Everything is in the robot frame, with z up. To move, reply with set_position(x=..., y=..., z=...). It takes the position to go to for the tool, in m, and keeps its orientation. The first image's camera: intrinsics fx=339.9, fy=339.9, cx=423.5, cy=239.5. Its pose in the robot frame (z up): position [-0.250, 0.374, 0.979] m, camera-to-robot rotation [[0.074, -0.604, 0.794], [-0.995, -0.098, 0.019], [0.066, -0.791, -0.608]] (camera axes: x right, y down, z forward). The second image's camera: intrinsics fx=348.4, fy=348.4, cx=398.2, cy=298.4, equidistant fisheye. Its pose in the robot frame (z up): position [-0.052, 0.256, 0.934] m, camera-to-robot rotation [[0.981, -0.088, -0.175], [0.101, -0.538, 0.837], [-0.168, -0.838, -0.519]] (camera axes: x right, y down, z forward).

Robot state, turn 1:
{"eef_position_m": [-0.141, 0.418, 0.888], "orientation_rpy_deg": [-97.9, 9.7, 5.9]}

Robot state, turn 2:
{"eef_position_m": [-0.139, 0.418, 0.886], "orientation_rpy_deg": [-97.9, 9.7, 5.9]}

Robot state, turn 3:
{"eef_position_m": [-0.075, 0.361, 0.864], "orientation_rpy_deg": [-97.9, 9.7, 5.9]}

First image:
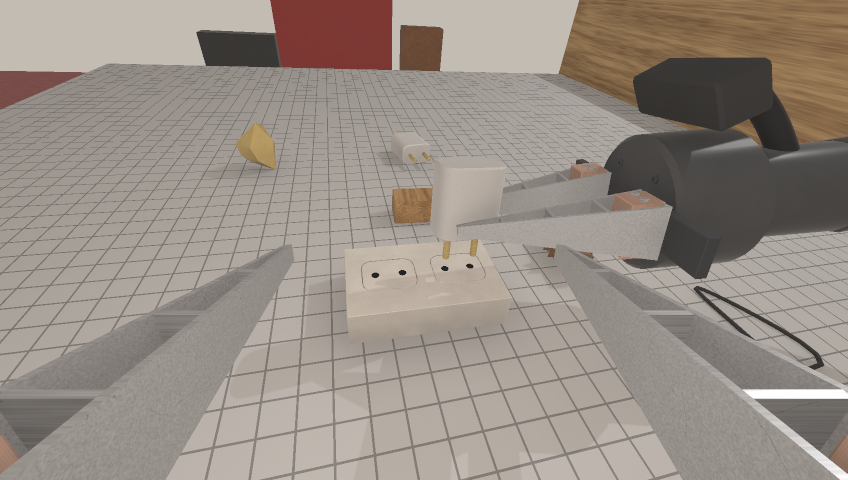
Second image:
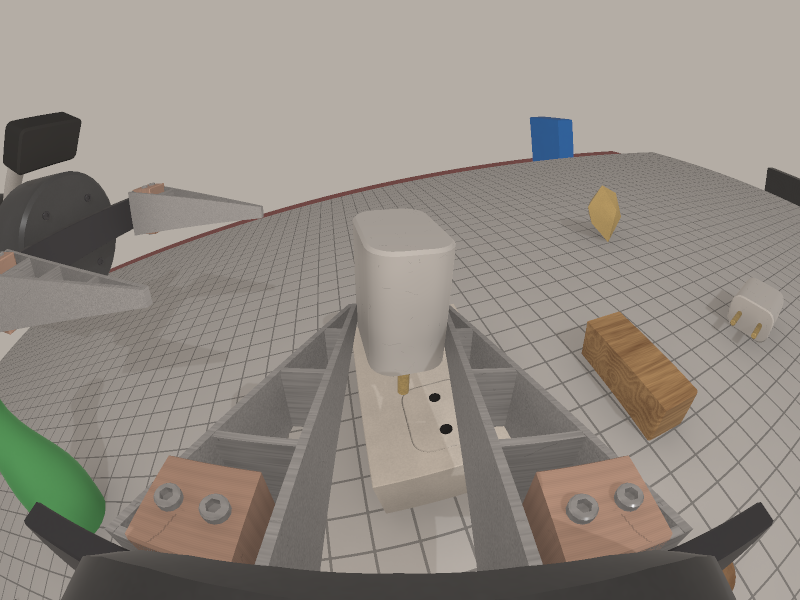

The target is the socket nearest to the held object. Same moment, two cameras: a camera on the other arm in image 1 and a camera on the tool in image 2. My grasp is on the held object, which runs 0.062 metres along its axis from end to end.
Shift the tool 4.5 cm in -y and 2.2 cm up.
set_position(x=-0.075, y=0.316, z=0.886)
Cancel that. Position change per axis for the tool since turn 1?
[0.066, -0.057, -0.024]
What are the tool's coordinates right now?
[-0.075, 0.361, 0.864]
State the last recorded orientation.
[-97.9, 9.7, 5.9]
